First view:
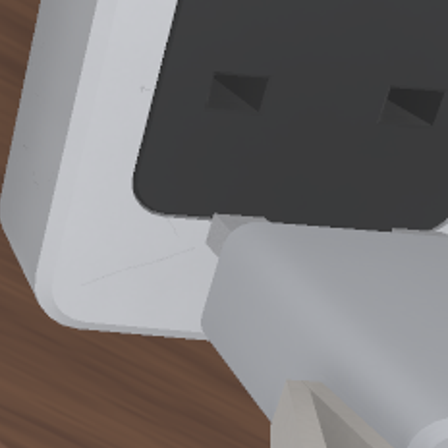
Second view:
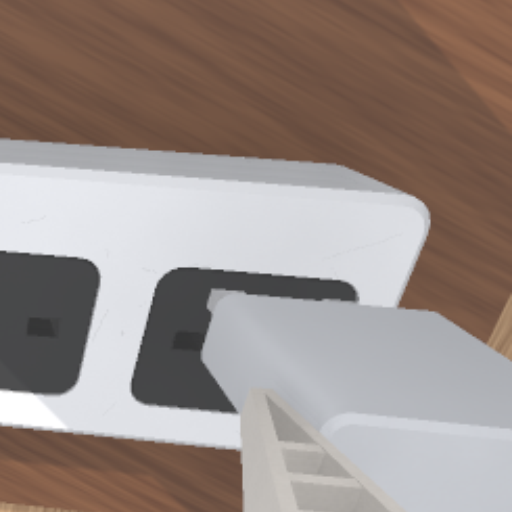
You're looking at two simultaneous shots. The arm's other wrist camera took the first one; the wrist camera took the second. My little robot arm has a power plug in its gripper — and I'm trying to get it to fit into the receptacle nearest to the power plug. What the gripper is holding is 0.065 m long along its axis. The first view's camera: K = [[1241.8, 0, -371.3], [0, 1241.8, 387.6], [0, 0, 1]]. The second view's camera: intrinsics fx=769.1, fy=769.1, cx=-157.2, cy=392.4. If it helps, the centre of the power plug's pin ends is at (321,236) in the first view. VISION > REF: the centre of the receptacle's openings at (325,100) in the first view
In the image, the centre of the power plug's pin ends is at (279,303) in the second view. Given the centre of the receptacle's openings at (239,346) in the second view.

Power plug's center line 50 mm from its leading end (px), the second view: (407,423)
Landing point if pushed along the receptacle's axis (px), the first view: (290,207)
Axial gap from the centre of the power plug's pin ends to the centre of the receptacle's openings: 10.9 mm
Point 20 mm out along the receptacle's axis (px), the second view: (273,386)
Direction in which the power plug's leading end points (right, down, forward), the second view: [0.12, -0.46, 0.88]
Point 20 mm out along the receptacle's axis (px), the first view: (394,145)
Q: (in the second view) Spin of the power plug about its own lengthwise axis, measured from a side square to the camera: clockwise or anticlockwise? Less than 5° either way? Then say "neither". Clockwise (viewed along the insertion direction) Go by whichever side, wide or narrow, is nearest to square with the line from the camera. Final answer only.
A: Anticlockwise
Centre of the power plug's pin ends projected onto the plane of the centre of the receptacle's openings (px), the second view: (259,285)
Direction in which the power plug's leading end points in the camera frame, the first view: [0.09, -0.46, 0.88]
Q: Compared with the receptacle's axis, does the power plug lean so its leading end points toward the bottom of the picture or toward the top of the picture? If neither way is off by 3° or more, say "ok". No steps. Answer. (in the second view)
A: ok
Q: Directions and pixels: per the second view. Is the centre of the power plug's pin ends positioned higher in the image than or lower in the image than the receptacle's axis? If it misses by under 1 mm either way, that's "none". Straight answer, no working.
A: Higher
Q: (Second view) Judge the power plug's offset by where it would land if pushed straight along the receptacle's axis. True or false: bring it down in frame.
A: True
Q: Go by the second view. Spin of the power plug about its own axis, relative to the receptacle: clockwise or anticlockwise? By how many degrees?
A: 0°
